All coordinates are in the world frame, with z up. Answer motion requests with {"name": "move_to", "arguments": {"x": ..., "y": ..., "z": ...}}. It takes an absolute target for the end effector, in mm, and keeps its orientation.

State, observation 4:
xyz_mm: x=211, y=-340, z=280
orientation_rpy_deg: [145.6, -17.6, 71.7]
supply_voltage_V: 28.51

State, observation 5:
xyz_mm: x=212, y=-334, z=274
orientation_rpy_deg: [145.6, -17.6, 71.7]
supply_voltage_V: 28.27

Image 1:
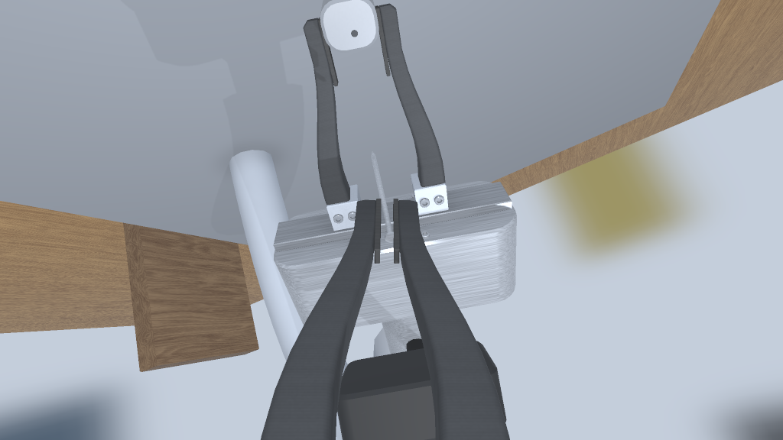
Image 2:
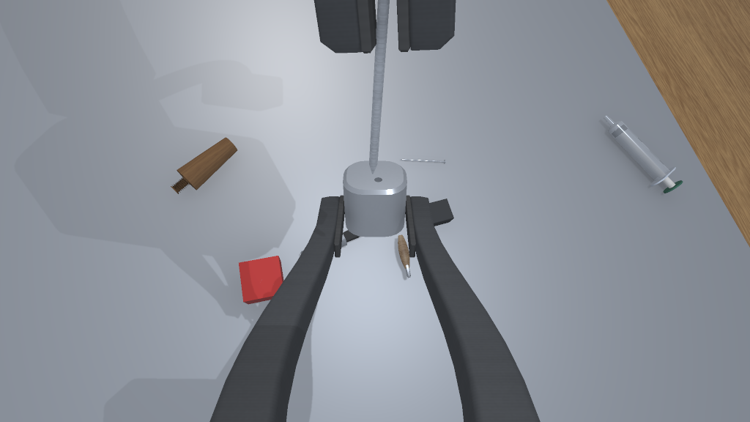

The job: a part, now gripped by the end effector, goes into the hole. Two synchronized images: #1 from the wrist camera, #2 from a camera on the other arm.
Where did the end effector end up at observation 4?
x=211, y=-340, z=280
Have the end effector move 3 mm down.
{"name": "move_to", "arguments": {"x": 212, "y": -334, "z": 271}}
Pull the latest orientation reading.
[145.6, -17.6, 71.7]
